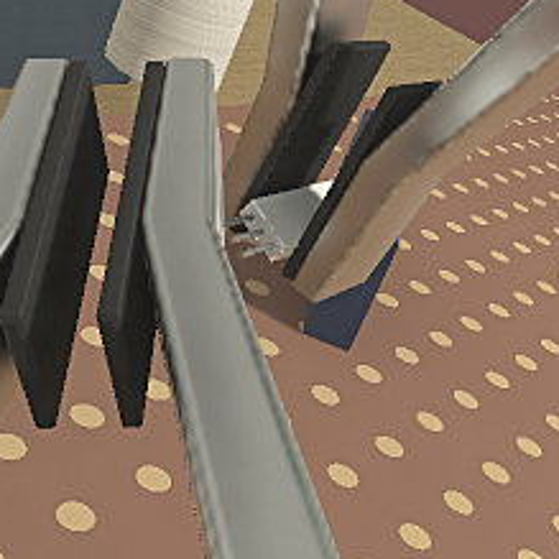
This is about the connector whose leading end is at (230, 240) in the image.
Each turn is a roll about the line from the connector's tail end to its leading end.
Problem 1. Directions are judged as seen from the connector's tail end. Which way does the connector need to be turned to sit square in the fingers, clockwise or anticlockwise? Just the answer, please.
clockwise
